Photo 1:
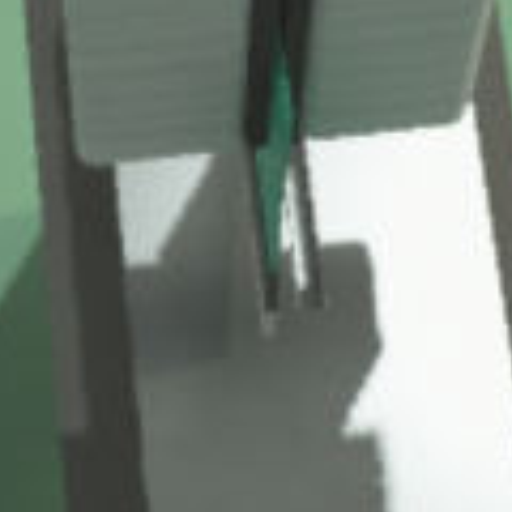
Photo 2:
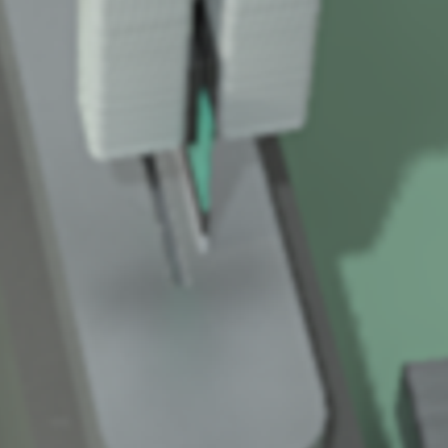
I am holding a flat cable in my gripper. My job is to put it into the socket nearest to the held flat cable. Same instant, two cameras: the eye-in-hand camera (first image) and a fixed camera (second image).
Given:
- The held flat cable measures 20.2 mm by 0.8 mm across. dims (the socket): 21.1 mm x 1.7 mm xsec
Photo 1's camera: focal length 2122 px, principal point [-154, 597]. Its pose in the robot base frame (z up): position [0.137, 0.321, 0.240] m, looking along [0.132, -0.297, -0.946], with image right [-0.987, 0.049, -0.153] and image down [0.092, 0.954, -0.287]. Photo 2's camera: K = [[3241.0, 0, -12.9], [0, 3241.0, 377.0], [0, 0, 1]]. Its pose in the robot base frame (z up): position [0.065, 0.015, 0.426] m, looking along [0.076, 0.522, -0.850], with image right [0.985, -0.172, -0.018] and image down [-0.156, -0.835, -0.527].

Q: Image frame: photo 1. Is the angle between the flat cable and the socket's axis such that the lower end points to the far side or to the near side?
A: Near side
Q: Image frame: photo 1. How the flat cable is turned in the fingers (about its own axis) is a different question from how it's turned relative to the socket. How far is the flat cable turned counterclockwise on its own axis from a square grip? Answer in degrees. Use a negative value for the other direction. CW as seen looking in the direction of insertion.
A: 0
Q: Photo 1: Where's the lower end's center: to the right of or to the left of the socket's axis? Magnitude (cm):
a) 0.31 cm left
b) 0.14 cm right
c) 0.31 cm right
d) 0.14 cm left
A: a
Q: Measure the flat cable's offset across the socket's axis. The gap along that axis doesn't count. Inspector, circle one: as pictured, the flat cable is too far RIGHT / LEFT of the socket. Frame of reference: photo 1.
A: Left
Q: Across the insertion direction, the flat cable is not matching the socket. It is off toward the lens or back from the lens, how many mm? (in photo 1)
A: Toward the lens, 4.0 mm.
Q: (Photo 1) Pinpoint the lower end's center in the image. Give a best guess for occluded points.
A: [253, 222]
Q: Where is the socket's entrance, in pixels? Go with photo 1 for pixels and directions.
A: [297, 182]
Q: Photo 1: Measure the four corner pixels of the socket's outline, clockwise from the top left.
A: [271, 66], [293, 63], [324, 304], [301, 306]
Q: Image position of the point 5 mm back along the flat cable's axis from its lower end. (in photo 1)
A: [256, 188]
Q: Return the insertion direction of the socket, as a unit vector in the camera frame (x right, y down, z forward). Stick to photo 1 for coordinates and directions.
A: [0.15, 0.29, 0.95]
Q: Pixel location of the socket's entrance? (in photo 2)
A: [163, 214]
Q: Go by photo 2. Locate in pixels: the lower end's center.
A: [187, 184]
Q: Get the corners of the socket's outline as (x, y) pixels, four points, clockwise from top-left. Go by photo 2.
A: [140, 149], [153, 147], [186, 281], [173, 283]
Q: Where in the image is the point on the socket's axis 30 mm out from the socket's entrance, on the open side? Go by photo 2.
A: [170, 71]
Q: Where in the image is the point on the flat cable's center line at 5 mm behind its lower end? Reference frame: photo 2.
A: [188, 164]
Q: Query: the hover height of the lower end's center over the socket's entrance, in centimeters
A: 0.08 cm
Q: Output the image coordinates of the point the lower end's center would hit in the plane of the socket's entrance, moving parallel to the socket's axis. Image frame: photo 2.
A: [186, 188]
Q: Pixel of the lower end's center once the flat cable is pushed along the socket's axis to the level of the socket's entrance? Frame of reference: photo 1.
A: [253, 227]
